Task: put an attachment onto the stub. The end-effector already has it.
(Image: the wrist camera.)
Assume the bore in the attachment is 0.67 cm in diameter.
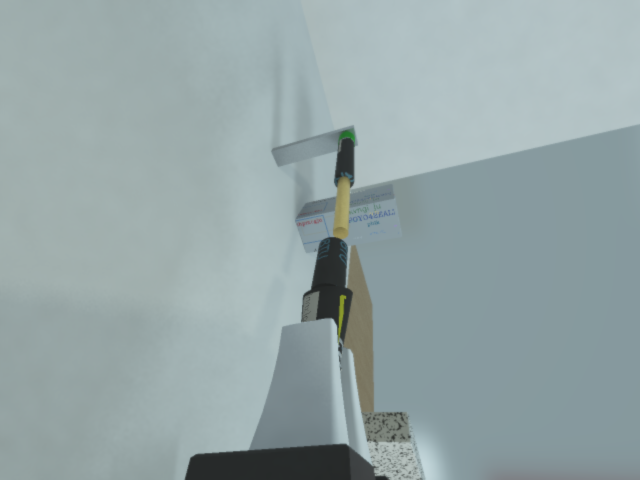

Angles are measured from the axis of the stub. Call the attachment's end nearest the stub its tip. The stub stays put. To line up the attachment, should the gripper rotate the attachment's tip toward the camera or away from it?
Rotate the tip 3° toward the camera.
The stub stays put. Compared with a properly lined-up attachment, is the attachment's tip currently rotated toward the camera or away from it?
The tip is rotated 3° away from the camera.
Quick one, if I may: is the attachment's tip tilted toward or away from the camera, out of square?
Away
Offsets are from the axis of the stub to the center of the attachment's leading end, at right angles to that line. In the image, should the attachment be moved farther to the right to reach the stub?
Yes
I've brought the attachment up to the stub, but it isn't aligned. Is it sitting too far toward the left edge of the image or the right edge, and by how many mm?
The left edge, 2.4 mm
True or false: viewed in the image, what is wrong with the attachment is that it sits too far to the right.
False
